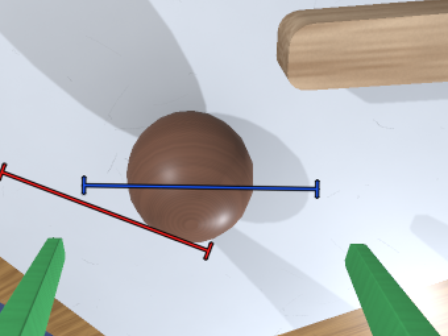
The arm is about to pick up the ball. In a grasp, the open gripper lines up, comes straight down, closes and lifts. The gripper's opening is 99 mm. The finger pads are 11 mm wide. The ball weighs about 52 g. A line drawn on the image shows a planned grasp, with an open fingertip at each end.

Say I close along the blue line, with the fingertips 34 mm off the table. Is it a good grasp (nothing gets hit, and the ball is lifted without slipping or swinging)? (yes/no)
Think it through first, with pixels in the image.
Open fingertips: (83, 185) and (317, 189)
Way in: clear.
The fingers overlap it by 21 mm from their tips.
Width at the pads: 53 mm
Once gripped, the pads press on it about 10° from head-on.
Weight: about 52 g
Center of mass: (189, 173), 1 mm horizontally from the middle of where it's gripped
The pads can hold that.
Answer: yes
